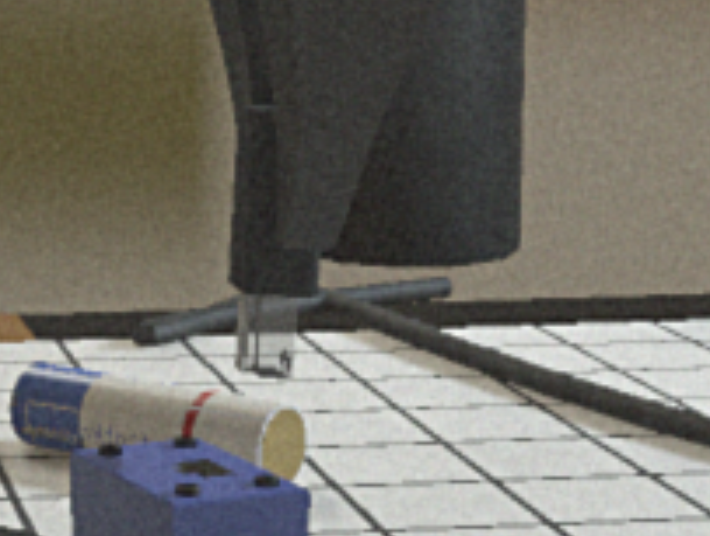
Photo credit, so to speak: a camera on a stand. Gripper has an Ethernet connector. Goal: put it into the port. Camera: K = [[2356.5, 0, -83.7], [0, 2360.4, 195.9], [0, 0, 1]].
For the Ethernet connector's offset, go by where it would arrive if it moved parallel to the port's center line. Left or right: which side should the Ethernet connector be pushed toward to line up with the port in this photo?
left
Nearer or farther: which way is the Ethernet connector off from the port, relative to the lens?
Farther
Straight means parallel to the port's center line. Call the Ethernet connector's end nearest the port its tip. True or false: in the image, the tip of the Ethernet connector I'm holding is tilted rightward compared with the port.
False
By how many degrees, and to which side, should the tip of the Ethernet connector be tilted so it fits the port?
3° to the right
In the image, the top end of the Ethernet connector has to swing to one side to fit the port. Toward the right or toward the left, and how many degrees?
Toward the left, 3°
